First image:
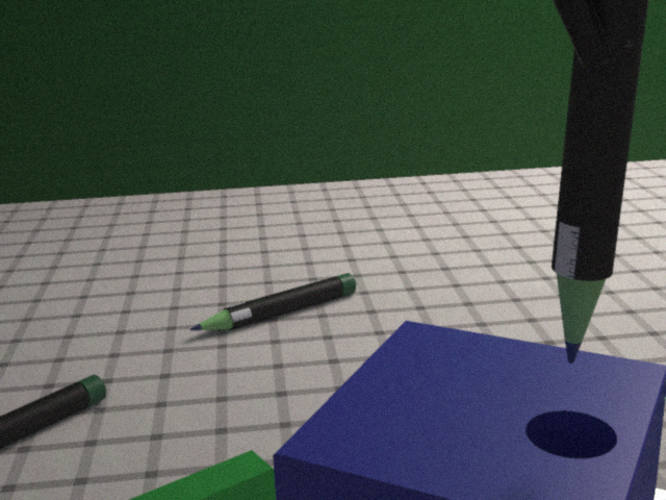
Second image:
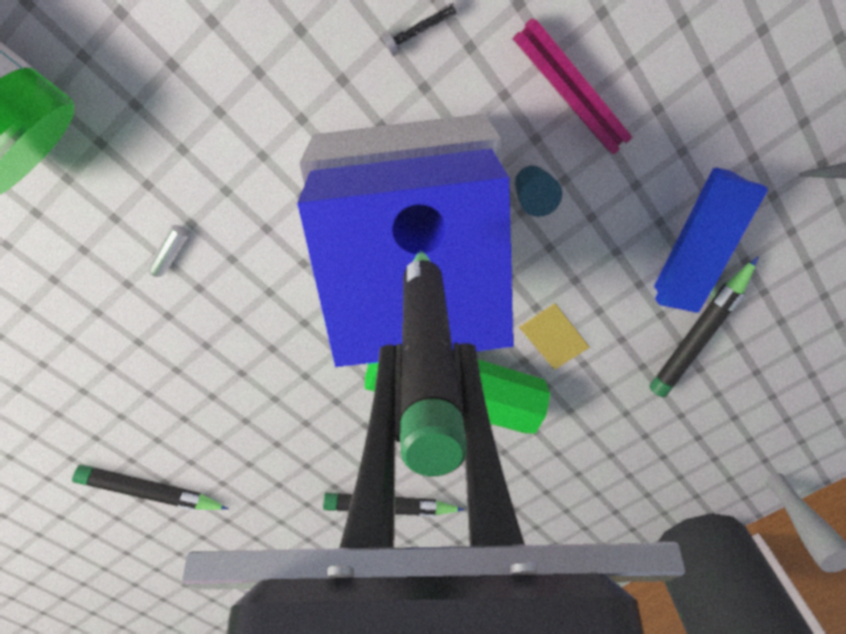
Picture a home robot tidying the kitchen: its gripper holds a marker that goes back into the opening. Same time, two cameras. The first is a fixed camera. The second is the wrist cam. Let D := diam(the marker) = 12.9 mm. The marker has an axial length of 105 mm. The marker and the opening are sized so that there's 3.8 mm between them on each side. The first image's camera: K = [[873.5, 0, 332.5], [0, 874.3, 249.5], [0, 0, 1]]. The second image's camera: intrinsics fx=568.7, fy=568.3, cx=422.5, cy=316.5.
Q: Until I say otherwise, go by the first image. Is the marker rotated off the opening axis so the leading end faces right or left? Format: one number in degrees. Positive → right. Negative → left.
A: -3
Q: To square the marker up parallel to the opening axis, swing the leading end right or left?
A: right
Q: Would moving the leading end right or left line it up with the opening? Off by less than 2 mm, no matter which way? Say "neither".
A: neither
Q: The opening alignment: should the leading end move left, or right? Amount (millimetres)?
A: 1.0 mm right
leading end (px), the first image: [570, 362]
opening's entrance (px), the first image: [570, 433]
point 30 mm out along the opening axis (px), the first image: [578, 315]
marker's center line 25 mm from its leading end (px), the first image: [583, 258]
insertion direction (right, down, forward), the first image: [0.04, 0.94, 0.34]
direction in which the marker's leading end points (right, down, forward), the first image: [-0.01, 0.94, 0.35]
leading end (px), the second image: [421, 252]
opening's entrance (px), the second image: [418, 229]
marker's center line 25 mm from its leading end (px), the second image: [423, 281]
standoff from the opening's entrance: 18.3 mm
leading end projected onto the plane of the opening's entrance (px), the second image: [418, 232]
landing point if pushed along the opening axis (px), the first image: [566, 432]
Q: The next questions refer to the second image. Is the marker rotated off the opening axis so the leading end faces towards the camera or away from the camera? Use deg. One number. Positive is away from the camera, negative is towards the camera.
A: 3
